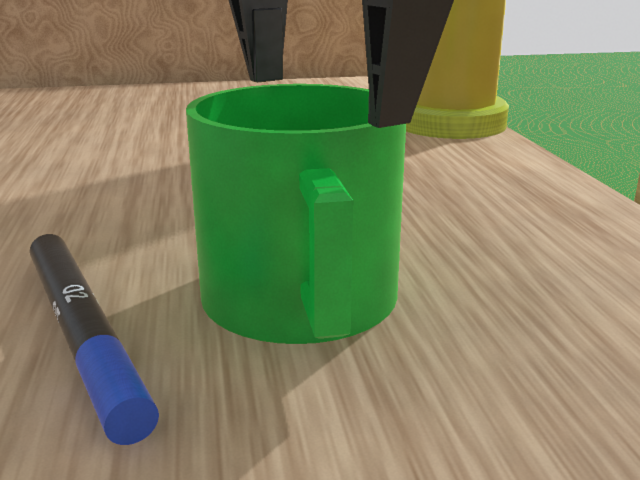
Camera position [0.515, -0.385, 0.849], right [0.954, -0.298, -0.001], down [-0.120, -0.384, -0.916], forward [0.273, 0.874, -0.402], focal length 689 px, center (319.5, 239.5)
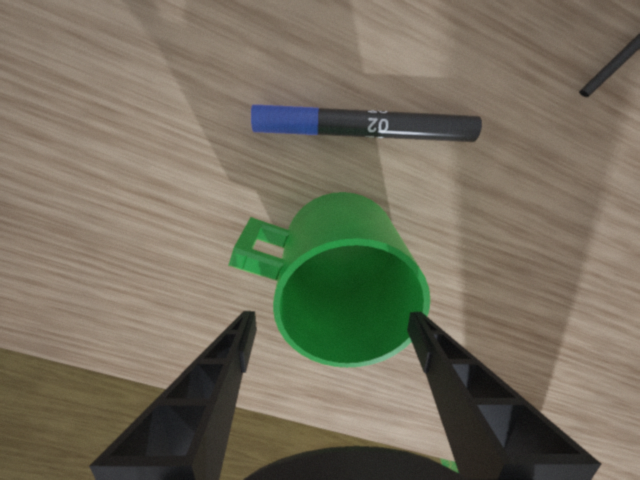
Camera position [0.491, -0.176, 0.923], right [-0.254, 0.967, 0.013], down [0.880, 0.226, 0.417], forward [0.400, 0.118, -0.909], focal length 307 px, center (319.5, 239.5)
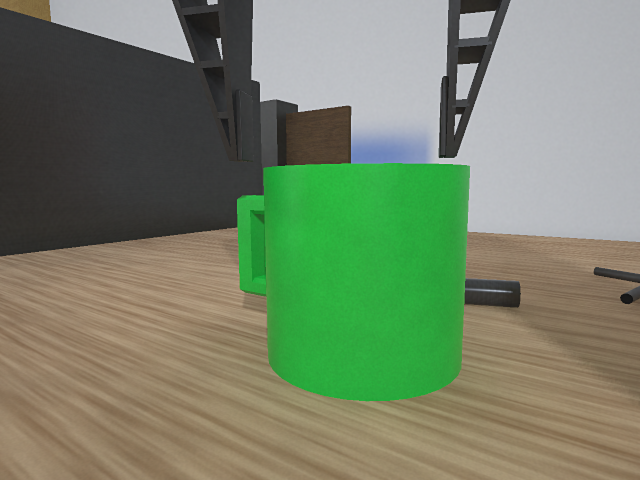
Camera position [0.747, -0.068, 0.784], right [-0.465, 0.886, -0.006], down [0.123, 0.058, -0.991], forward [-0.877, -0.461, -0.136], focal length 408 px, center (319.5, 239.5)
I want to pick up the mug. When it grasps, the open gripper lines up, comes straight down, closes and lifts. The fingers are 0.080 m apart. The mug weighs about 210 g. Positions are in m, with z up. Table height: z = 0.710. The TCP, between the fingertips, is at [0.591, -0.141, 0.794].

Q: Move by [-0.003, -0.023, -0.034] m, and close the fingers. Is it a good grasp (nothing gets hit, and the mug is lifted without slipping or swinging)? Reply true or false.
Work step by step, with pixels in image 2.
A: Open fingertips: [229, 273] and [359, 274]
Their height above the table: 0.050 m
Way in: clear.
The fingers overlap it by 0.030 m from their tips.
Width at the pads: 0.004 m
Once gripped, the pads press on it about 5° from head-on.
Weight: about 210 g
Center of mass: [336, 263], 0.034 m horizontally from the middle of where it's gripped
The pads can hold that.
Answer: true
